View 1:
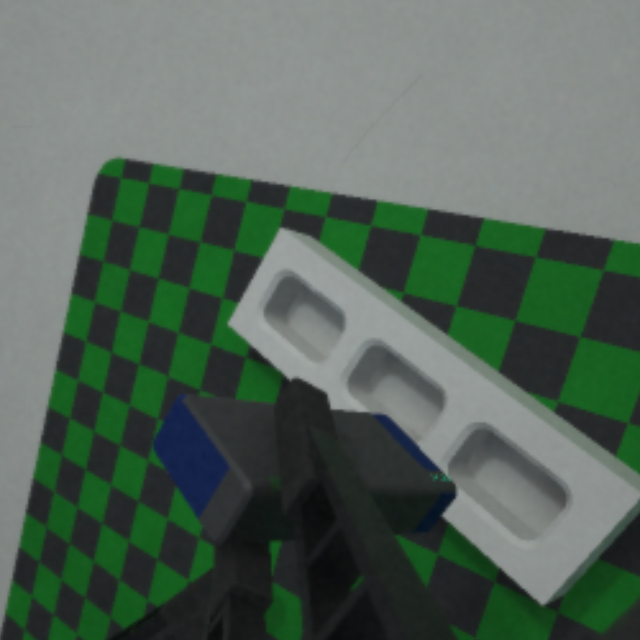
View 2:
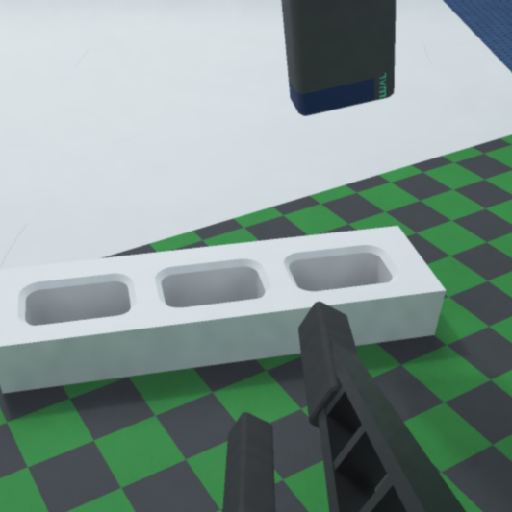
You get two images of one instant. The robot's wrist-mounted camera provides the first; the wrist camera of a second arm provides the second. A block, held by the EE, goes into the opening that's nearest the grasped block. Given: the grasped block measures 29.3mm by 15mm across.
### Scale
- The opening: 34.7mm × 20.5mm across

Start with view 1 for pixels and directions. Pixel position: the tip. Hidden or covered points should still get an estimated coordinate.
(404, 471)
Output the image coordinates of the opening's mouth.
(501, 483)
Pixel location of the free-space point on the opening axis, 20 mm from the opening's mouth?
(474, 488)
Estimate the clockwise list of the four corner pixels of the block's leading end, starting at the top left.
(385, 415), (458, 490), (426, 531), (357, 455)
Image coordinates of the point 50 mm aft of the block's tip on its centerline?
(254, 467)
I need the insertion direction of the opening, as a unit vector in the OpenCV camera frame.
[0.67, 0.01, 0.74]
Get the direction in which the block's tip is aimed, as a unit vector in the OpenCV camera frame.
[0.77, 0.07, 0.63]
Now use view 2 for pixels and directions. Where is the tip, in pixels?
(341, 97)
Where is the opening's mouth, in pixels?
(340, 267)
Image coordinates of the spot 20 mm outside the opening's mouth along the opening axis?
(347, 217)
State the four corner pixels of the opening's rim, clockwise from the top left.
(285, 256), (377, 246), (398, 277), (301, 289)
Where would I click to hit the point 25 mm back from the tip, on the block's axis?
(338, 12)
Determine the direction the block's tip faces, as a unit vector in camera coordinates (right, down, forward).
[0.15, 0.70, 0.70]
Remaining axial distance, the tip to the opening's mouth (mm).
59.4 mm
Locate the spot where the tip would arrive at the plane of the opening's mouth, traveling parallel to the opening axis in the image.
(323, 261)
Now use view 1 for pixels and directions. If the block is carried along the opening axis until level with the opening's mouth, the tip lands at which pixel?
(498, 461)
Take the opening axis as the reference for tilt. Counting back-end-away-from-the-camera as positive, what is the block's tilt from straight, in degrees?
8 degrees
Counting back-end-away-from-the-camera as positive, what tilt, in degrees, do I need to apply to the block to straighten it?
-8 degrees
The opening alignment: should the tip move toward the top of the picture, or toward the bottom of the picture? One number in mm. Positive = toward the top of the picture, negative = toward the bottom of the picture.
-6.8
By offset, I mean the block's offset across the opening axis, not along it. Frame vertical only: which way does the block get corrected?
Toward the bottom
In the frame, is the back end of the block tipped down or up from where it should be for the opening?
up
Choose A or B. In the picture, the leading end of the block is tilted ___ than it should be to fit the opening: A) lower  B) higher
A
